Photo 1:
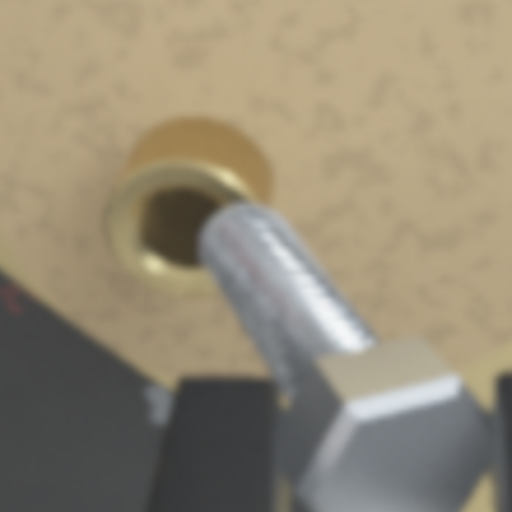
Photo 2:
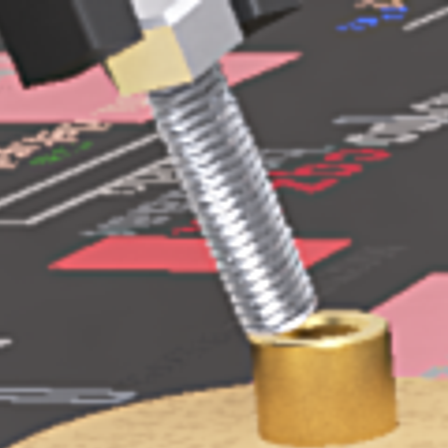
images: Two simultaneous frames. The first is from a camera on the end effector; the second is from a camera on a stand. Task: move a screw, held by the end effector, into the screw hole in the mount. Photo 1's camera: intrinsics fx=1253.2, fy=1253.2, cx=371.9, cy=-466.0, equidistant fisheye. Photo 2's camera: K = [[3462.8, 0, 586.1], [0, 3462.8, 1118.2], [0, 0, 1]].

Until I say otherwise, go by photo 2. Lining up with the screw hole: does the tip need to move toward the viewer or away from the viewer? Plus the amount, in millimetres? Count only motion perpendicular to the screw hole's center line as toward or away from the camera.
5 mm away
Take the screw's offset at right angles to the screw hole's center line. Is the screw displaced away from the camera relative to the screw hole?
No
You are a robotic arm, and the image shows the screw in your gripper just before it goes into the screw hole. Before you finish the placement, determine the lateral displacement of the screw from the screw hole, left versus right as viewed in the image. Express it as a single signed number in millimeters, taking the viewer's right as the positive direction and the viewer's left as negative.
-5 mm
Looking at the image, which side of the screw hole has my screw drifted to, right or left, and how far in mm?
Left, 5 mm
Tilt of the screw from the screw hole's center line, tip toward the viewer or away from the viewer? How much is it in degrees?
15 deg away
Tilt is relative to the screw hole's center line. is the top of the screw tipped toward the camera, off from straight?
yes
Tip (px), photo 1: (244, 241)
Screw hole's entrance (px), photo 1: (184, 232)
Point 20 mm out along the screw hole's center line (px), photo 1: (156, 327)
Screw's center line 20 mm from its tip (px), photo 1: (306, 332)
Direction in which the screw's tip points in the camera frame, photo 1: [-0.37, 0.07, 0.92]
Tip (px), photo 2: (280, 315)
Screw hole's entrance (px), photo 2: (319, 327)
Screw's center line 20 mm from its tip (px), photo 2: (221, 173)
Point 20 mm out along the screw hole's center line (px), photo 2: (304, 164)
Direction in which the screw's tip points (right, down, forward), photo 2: [0.30, 0.70, 0.65]
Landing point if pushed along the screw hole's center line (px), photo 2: (283, 339)
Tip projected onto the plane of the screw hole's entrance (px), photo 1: (246, 229)
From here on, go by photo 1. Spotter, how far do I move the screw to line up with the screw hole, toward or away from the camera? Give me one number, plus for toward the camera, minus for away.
-2 mm
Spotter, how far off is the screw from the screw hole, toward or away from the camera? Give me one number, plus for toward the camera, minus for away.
+2 mm
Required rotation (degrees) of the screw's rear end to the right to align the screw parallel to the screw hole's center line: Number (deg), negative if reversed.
-21
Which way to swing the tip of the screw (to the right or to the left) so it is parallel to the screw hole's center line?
Right
